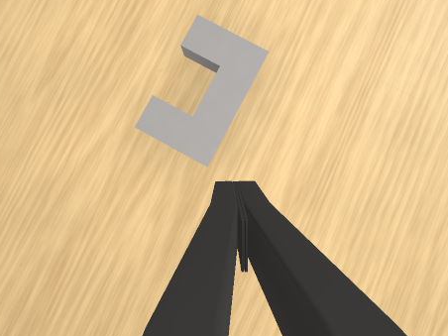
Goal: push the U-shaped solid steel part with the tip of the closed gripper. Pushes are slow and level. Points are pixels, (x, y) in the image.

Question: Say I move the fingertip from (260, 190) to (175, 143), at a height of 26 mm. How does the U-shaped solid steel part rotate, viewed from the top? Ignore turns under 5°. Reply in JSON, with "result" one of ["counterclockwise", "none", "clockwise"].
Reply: {"result": "clockwise"}
